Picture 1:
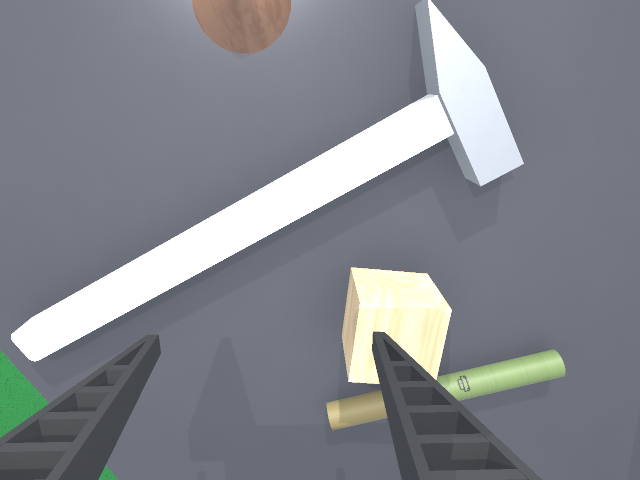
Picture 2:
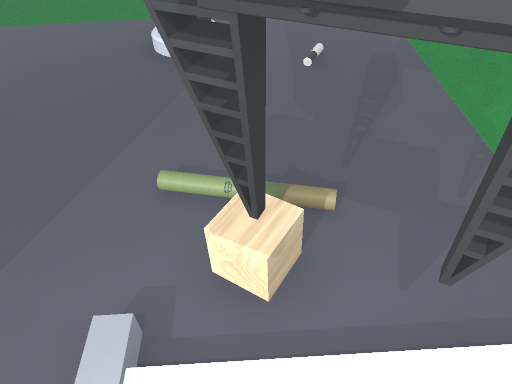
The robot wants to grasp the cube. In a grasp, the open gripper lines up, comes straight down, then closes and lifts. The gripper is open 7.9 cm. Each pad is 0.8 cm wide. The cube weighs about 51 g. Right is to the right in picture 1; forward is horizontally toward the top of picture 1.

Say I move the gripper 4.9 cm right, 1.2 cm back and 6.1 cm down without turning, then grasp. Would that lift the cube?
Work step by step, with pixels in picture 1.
Open fingertips: (297, 298) and (449, 296)
Their height above the table: 2.3 cm
Way in: clear.
The fingers overlap it by 2.0 cm from their tips.
Width at the pads: 4.3 cm
Once gripped, the pads press on it head-on.
Weight: about 51 g
Center of mass: (390, 324), 1.8 cm horizontally from the middle of where it's gripped
The pads can hold that.
Answer: Yes
